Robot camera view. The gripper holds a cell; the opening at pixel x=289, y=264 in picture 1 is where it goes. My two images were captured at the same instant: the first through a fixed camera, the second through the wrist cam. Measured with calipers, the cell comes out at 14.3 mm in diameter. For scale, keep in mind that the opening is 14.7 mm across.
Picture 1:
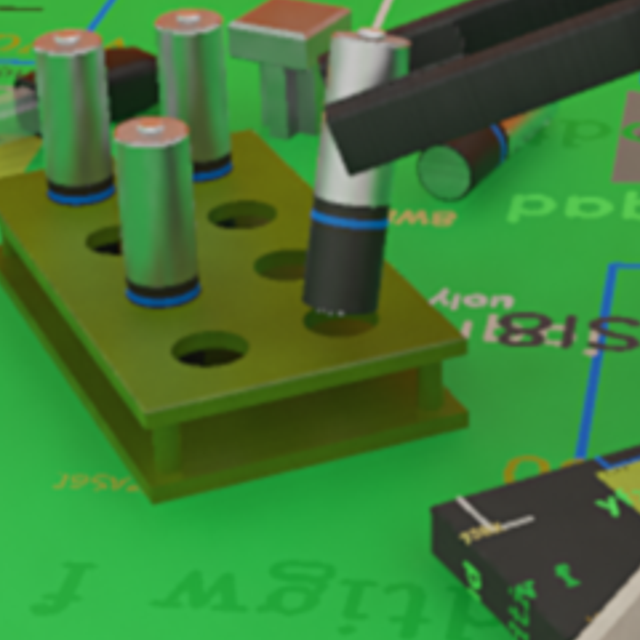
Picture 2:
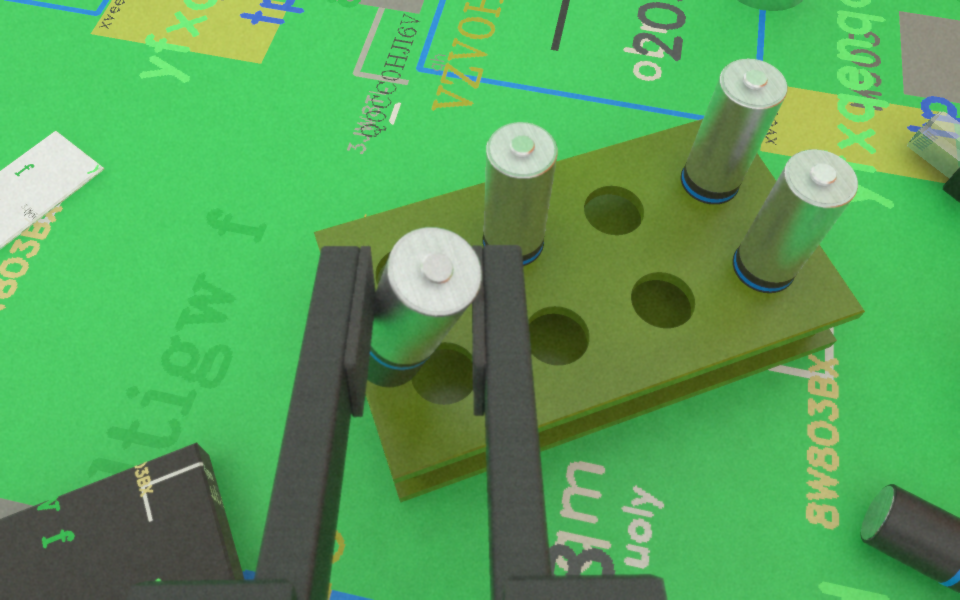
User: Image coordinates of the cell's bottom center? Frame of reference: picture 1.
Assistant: [339, 306]
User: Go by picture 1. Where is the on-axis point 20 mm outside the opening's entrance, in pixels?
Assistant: [284, 172]
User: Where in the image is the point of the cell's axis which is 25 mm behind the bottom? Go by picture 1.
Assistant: [355, 173]
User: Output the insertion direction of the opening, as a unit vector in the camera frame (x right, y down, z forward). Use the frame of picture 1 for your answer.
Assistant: [0.02, 0.88, 0.47]
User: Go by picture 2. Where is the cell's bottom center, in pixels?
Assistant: [388, 354]
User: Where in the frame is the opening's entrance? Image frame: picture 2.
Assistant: [556, 335]
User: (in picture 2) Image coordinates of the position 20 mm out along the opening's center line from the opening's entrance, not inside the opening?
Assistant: [566, 291]
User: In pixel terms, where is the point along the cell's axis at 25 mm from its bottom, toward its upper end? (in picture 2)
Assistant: [408, 319]
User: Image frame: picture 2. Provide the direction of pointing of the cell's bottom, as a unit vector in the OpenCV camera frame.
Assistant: [-0.25, 0.31, 0.92]
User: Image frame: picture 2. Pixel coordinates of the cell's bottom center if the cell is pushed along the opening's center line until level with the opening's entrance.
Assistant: [391, 370]
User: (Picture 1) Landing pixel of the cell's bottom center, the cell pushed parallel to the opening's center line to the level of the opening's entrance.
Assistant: [341, 347]
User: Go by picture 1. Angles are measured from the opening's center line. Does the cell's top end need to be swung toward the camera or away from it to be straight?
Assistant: The top end needs to be swung toward the camera.
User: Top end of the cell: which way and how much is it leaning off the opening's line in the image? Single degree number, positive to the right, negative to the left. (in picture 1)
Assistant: 9.1°
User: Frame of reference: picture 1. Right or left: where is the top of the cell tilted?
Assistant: right
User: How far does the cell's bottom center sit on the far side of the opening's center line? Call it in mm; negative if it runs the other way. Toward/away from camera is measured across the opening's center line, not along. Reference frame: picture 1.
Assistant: -36
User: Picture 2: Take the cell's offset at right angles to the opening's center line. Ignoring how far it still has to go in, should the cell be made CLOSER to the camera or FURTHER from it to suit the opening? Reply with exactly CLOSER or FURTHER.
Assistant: FURTHER
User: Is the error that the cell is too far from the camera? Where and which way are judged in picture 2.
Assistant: No
